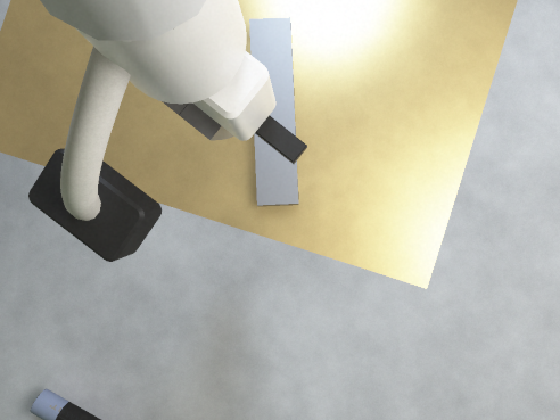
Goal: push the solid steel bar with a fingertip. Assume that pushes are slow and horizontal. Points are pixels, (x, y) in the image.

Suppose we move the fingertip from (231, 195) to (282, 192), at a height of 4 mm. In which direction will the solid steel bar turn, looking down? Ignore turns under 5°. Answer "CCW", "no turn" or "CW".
CCW
